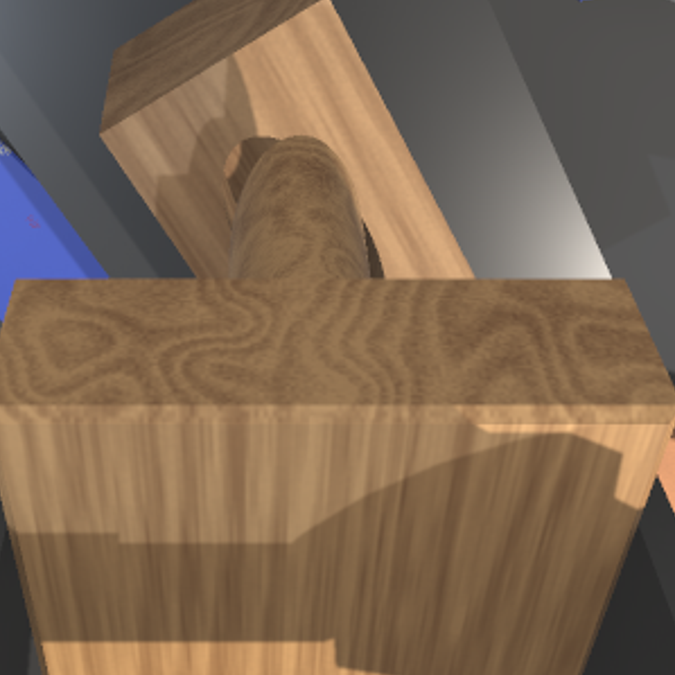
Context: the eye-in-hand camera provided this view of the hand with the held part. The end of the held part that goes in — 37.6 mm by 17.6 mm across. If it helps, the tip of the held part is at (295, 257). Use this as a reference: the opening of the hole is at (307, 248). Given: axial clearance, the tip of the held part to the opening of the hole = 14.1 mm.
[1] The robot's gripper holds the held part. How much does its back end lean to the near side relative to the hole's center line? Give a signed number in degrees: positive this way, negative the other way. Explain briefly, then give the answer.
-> Tip at (295, 257)
50 mm back along its center line: (313, 560)
If it were straight, that would be at (355, 487)
The difference has a component of 66.9 px to the far side
At about 8.34 px/mm, that's 66.9 / 8.34 = 8.0 mm
Its back end leans asin(8.0 / 50) = 9° that way, so its tip points to the near side
Final answer: -9
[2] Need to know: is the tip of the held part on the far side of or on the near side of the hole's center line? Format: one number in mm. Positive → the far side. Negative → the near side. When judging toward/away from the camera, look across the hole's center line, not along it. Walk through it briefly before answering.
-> Tip at (295, 257), hole at (307, 248)
Gap along the axis ≈ 14.1 mm
Pushed straight in, it lands at (285, 217)
Its miss has a component of 36.1 px to the near side
Scale that way ≈ 6.31 px/mm
Offset = 36.1 / 6.31 = 5.7 mm
Final answer: -5.7
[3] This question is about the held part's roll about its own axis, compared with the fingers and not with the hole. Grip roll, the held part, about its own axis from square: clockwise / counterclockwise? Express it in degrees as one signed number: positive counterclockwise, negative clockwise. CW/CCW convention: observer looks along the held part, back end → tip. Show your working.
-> Across its tip, its midline runs from (238, 257) to (352, 257)
Square in the fingers, that would run from (238, 257) to (352, 257)
So it's rolled about 0°
Final answer: 0
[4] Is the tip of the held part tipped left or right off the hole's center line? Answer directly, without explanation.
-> Right
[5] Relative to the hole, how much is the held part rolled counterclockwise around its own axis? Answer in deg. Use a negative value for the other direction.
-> -30
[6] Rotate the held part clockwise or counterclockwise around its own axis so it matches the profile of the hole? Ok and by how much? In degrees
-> Counterclockwise, 30 deg
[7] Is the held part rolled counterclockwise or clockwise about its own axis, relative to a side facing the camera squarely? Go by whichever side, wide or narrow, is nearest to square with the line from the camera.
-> Clockwise
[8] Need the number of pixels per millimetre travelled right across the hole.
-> 6.8
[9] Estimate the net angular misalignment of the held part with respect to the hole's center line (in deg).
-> 11 deg
